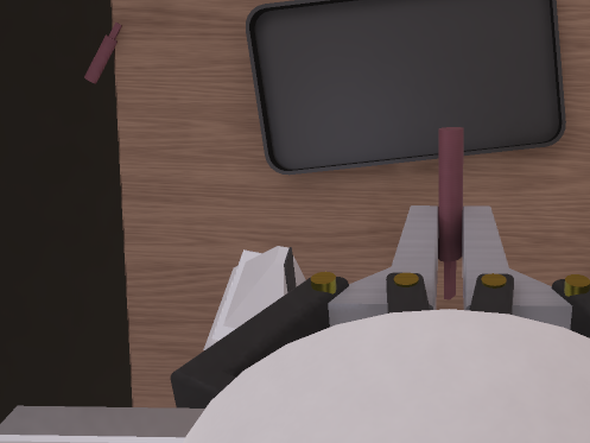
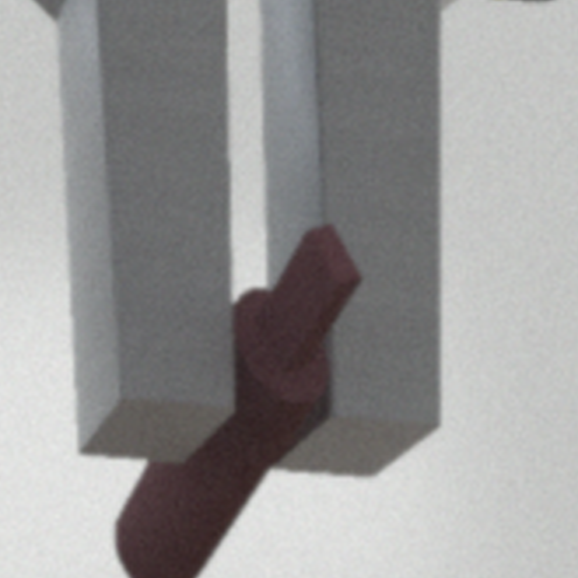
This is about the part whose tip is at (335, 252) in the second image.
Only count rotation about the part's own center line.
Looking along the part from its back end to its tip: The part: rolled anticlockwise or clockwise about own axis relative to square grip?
clockwise
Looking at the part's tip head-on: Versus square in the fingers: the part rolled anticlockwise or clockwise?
anticlockwise
